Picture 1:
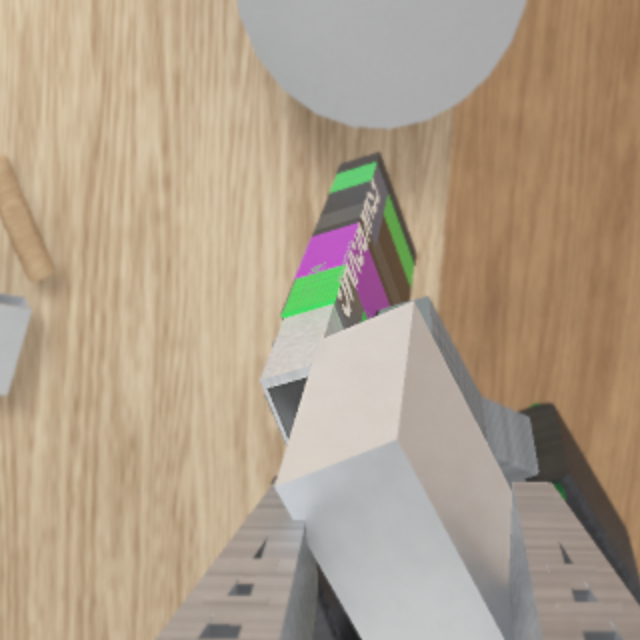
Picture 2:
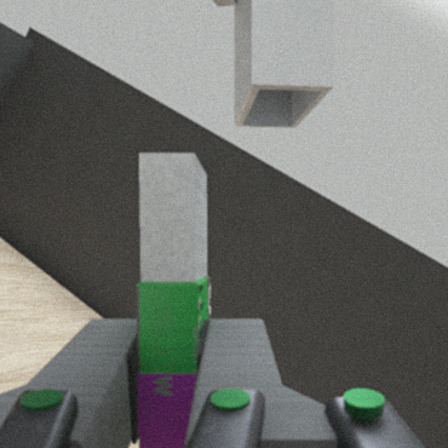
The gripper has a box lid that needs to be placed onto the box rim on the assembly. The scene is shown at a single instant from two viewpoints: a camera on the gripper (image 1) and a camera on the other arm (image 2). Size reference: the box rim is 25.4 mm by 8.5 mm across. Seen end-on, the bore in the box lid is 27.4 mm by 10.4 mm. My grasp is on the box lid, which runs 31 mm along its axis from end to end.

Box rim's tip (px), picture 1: (318, 448)
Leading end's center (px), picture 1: (418, 417)
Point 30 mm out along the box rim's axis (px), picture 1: (282, 595)
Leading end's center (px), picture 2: (277, 110)
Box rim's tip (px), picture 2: (177, 165)
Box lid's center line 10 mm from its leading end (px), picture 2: (277, 54)
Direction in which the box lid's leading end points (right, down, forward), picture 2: [0.00, 1.00, 0.07]
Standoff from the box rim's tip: 11.1 mm
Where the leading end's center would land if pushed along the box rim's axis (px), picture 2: (277, 170)
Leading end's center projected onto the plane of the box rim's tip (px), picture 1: (422, 374)
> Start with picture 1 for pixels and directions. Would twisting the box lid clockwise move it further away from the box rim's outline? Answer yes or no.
No
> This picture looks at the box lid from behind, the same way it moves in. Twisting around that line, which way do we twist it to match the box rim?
Clockwise.
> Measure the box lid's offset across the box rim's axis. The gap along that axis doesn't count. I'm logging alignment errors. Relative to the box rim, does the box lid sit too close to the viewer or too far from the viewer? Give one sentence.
It sits too close to the viewer.
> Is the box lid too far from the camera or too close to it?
Too close to the camera, by 14.5 mm.
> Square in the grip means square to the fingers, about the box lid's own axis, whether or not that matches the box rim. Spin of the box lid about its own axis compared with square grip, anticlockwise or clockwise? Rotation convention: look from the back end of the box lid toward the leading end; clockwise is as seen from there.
Anticlockwise
